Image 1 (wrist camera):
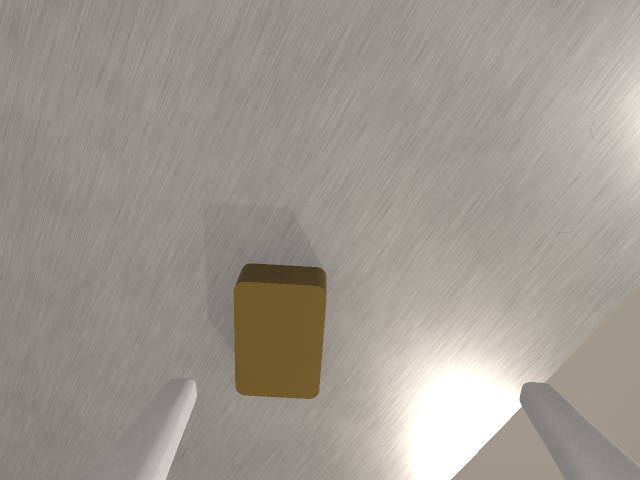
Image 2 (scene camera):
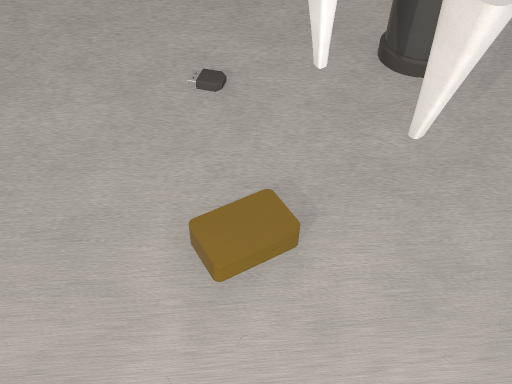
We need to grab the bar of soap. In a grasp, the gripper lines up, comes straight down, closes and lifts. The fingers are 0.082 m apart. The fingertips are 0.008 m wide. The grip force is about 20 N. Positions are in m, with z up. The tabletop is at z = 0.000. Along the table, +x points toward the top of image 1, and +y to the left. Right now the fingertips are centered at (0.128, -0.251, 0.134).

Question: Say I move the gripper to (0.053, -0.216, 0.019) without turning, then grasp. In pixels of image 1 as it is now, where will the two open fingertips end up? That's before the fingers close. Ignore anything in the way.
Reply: (206, 349) and (349, 351)

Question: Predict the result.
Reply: It's held firmly, and lifts cleanly.
